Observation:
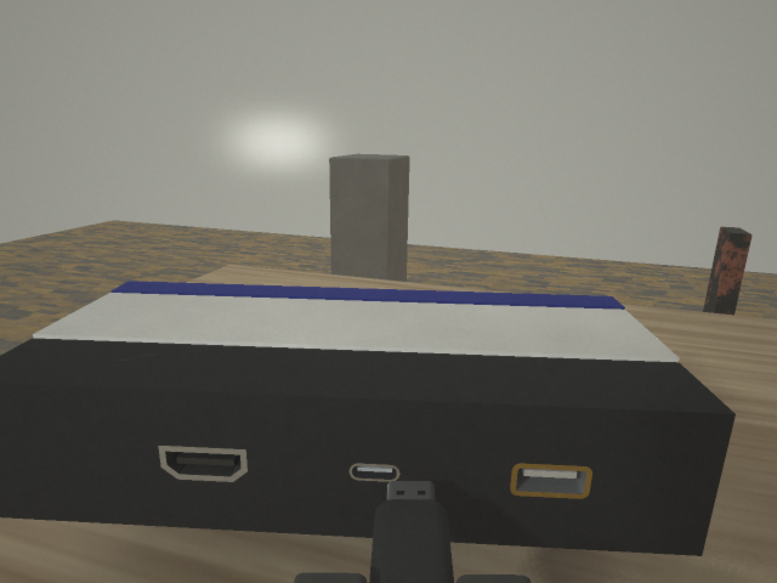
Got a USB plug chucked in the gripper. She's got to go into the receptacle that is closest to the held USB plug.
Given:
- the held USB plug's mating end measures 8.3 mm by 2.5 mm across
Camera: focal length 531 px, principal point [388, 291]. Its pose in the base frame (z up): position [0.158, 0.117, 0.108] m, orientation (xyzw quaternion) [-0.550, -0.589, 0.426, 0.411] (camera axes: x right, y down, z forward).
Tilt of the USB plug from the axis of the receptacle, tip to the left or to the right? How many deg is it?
left, 1°

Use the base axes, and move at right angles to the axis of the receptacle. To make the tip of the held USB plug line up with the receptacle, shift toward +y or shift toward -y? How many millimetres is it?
-y, 7 mm

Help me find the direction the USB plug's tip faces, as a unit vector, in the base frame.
[-1.00, -0.02, 0.03]

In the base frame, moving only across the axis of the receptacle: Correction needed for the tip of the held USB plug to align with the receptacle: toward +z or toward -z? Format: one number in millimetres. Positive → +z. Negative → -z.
-1

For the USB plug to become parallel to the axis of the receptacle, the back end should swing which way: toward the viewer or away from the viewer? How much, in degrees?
toward, 2°

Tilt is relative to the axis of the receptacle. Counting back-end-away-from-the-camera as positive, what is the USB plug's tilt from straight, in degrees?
2 degrees

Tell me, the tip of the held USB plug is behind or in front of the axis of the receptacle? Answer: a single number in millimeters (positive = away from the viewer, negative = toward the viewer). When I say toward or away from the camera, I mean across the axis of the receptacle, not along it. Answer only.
-2

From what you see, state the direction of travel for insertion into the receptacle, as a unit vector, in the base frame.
[-1.00, 0.00, 0.00]
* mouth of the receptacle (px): [374, 472]
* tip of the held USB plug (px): [410, 485]
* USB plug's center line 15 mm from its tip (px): [411, 552]
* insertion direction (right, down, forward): [0.06, -0.30, 0.95]

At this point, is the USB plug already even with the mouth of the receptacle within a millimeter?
no
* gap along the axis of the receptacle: 5 mm
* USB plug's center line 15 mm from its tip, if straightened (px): [409, 550]
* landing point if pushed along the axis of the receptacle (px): [411, 467]
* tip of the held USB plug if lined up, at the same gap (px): [372, 490]
